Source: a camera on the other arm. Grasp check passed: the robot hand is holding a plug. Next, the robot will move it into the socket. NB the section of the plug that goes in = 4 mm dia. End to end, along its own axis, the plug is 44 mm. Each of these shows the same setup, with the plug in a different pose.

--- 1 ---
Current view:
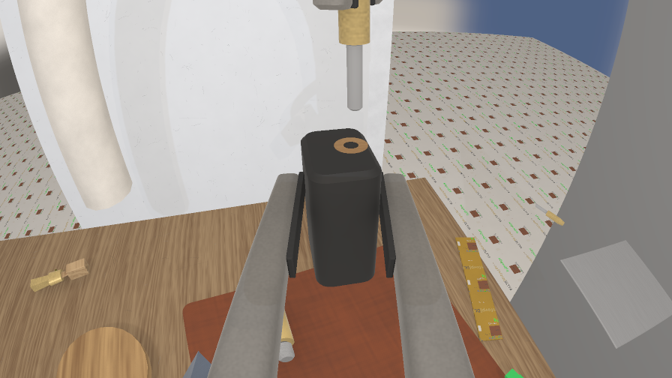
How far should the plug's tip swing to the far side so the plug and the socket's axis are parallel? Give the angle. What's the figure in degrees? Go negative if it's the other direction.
-1
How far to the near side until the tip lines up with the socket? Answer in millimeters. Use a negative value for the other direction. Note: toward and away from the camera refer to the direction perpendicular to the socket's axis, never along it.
-3

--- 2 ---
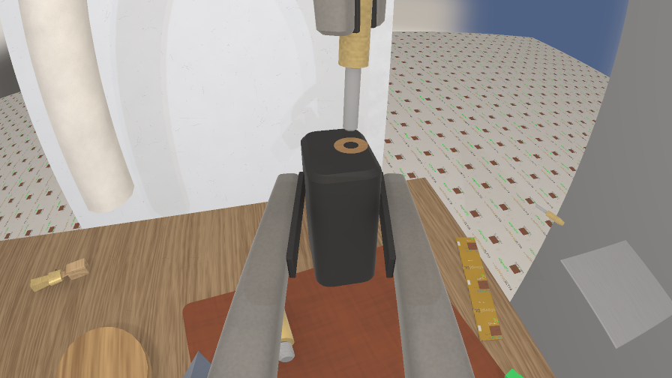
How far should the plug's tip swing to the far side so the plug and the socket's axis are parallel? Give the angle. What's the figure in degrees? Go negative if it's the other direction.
0
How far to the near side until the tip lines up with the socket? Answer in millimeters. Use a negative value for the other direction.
-3

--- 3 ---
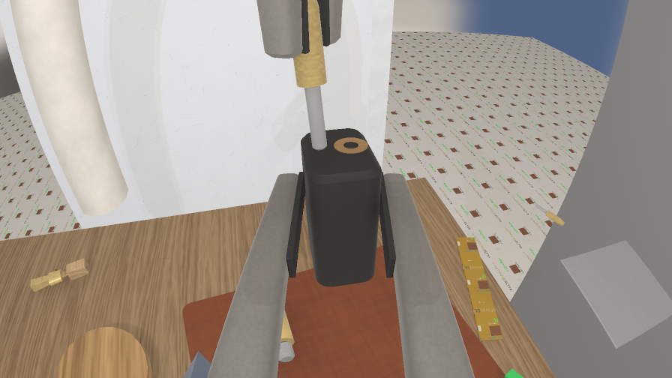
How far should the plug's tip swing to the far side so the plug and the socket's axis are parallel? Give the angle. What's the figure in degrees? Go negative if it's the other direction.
3
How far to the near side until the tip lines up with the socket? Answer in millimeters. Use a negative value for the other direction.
-6

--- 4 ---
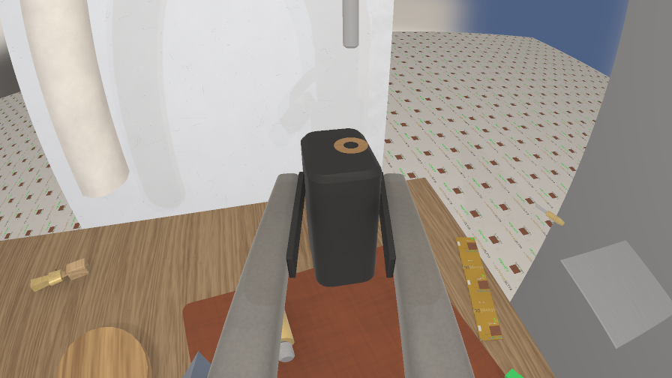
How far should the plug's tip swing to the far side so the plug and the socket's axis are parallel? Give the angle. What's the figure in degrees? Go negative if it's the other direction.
0
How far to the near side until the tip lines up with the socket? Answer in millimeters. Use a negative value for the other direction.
0

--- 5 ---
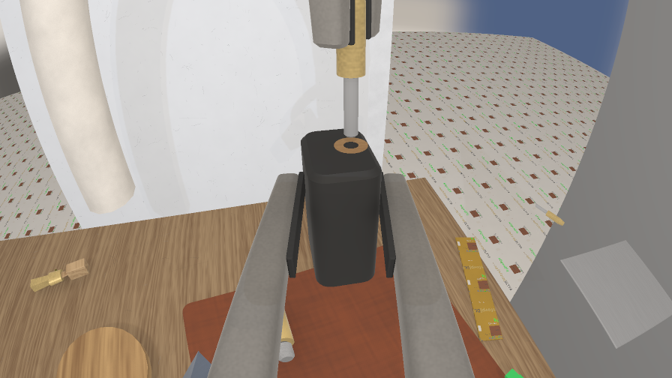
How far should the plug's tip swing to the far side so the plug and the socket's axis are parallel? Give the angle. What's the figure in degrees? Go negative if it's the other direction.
0
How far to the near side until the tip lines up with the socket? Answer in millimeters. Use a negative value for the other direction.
0

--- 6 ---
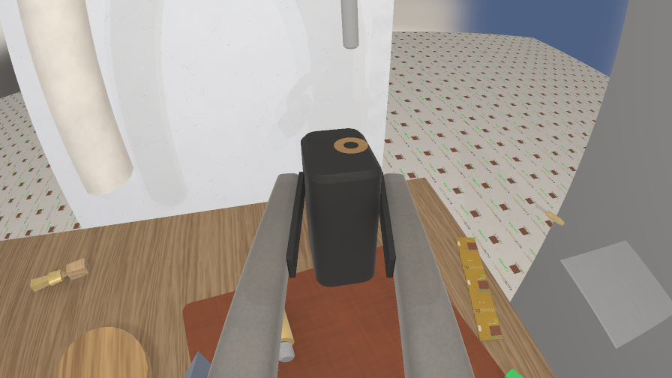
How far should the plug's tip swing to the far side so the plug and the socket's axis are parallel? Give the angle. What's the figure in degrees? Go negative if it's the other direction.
-4
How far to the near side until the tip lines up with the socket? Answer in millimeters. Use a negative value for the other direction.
0

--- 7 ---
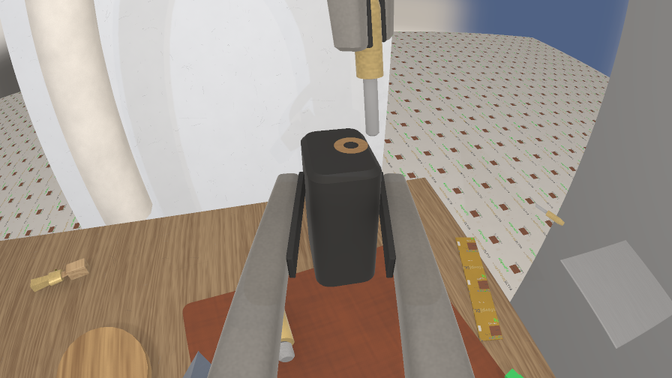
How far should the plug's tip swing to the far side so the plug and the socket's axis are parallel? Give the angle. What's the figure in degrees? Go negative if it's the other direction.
2
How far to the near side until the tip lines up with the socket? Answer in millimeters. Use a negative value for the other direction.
5

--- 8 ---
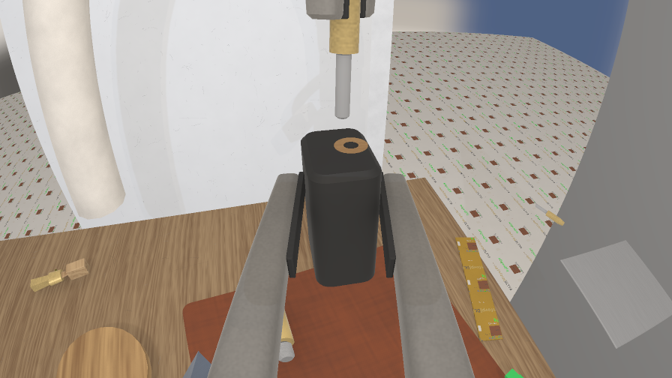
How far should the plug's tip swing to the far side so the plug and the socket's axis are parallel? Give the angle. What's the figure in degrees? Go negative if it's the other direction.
4
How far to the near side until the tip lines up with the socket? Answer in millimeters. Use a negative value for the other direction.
-1
